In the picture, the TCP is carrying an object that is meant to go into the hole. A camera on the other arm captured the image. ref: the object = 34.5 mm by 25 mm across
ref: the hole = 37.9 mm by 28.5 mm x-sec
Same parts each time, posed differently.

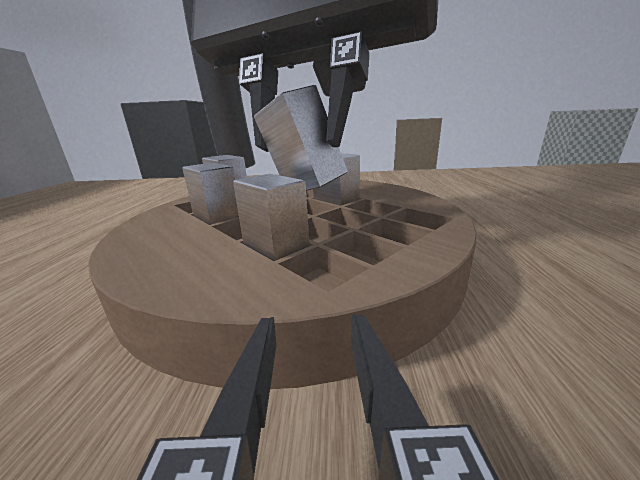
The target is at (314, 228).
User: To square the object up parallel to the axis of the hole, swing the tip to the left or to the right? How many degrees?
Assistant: left, 20 deg
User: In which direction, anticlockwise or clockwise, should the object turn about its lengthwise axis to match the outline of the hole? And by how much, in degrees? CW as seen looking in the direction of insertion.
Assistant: 0 deg
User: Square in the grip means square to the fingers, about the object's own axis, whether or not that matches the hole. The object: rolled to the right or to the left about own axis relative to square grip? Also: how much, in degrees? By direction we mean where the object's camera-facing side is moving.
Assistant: left, 24 deg
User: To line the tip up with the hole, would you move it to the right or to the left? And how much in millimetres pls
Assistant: left, 3.3 mm
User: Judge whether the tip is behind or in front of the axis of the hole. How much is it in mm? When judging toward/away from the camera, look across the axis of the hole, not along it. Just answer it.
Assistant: behind, 2.3 mm
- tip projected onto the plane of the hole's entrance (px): (319, 227)

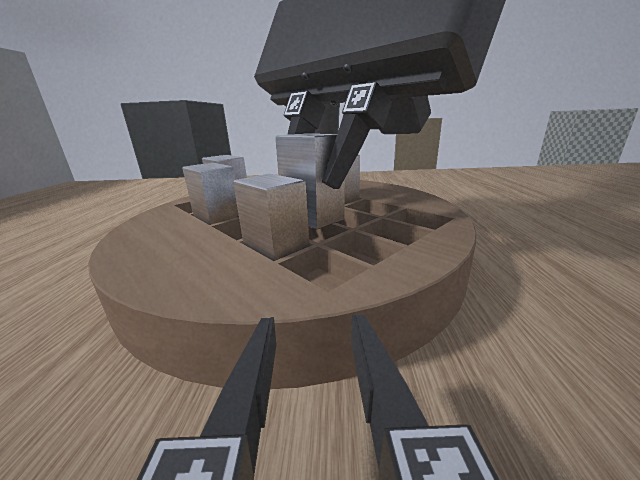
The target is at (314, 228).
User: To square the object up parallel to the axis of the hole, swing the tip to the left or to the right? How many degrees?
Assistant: right, 1 deg
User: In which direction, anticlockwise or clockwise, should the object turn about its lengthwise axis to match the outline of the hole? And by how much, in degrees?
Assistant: clockwise, 2 deg
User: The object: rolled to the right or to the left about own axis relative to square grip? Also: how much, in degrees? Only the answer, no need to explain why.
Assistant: 0 deg
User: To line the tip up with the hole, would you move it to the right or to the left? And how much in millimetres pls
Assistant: right, 1.0 mm
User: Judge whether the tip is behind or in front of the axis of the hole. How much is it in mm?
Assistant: in front, 0.2 mm
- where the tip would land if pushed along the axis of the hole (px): (313, 228)

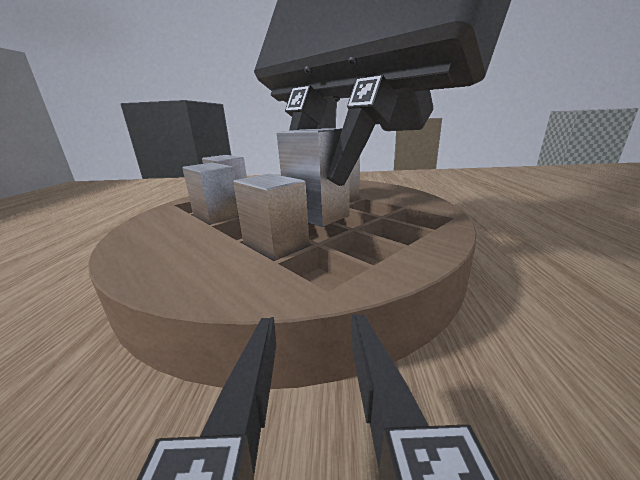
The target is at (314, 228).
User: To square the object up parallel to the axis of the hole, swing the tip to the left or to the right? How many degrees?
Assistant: left, 1 deg
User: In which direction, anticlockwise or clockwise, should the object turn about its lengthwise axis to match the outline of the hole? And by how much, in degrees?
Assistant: clockwise, 3 deg
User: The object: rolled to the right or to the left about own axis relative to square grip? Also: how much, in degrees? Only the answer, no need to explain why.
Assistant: 0 deg
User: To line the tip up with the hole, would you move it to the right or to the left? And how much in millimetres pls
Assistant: left, 2.0 mm
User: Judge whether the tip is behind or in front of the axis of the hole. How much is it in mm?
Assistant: in front, 3.7 mm
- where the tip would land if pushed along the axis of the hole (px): (317, 230)

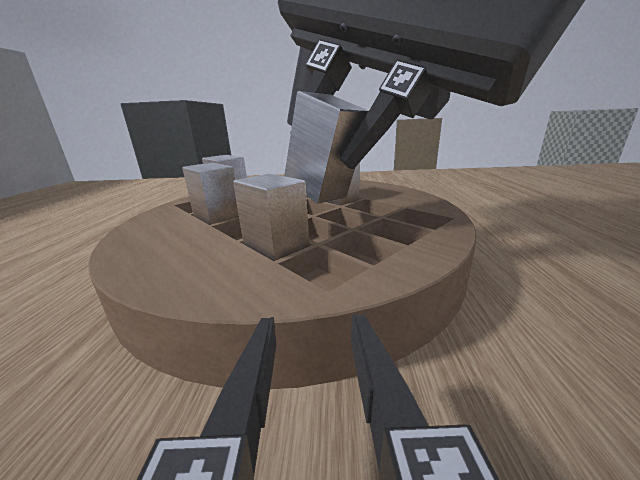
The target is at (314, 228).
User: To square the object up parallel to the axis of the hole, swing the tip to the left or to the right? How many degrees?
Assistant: right, 14 deg
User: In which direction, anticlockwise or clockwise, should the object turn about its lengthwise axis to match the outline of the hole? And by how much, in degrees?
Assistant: anticlockwise, 1 deg
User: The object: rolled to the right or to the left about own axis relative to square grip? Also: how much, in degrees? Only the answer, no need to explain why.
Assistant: left, 7 deg
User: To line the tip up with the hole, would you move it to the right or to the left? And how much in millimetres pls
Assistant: left, 1.4 mm
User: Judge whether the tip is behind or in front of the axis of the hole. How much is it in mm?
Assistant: behind, 2.2 mm
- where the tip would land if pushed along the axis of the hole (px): (316, 227)

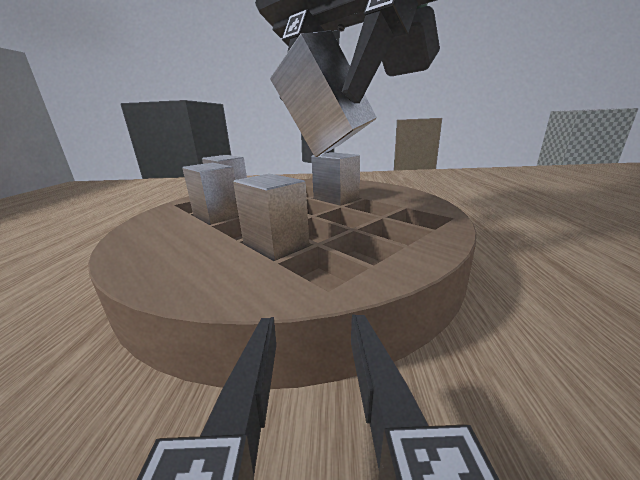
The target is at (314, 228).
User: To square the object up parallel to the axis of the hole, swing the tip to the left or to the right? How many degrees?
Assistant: left, 29 deg
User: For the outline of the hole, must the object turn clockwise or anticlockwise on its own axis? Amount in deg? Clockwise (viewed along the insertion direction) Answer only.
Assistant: clockwise, 4 deg
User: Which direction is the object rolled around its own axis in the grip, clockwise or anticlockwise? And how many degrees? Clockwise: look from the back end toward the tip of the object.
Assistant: anticlockwise, 3 deg
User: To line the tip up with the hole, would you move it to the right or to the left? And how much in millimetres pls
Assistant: left, 21.3 mm
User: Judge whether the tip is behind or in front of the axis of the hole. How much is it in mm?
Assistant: behind, 1.2 mm
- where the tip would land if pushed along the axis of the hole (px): (345, 227)
